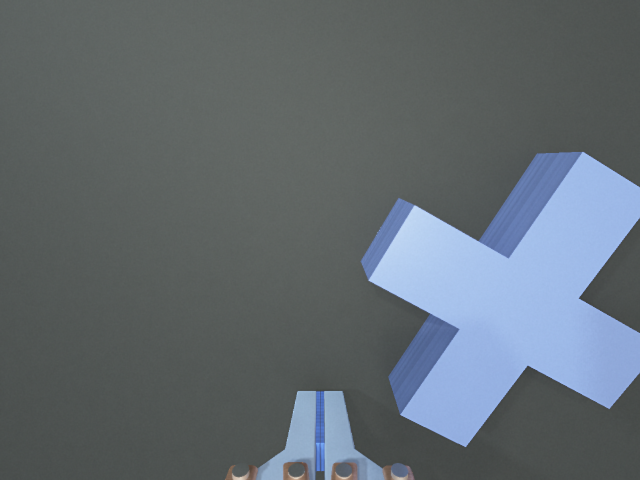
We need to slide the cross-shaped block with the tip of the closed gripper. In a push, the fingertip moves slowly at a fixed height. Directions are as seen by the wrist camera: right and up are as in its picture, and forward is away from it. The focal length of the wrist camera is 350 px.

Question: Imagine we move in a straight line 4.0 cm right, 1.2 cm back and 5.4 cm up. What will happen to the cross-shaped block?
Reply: It slides, and turns clockwise by about 20° (seen from above).
